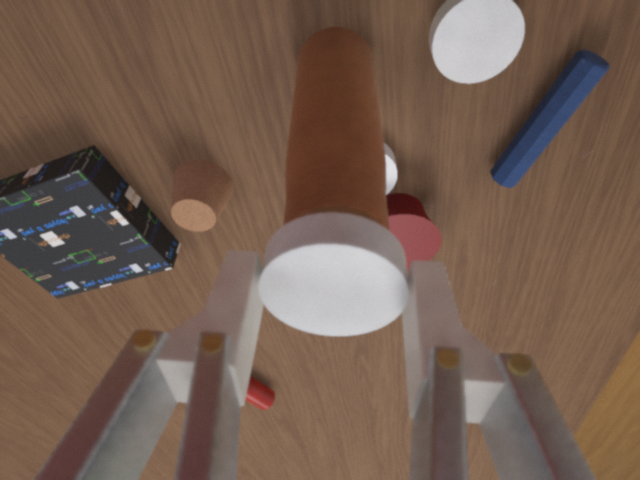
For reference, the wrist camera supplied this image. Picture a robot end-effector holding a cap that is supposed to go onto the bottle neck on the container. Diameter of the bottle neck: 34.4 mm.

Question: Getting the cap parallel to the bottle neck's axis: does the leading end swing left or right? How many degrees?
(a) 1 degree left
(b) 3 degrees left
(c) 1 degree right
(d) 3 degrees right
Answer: b
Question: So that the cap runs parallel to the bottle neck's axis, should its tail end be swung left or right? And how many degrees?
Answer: right, 3 degrees
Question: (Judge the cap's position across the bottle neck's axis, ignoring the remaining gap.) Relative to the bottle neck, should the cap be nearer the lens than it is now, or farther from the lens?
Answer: Farther
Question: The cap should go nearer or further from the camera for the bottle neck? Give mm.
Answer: Further, 5.2 mm.
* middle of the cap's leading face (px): [334, 263]
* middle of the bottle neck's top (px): [335, 245]
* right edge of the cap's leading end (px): [405, 265]
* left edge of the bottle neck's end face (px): [283, 245]
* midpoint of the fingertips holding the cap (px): [333, 280]
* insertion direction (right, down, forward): [0.02, -0.72, 0.69]
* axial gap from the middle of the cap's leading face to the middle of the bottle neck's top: 12.1 mm
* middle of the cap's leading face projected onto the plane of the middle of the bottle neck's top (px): [334, 233]
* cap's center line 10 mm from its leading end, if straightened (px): [334, 291]
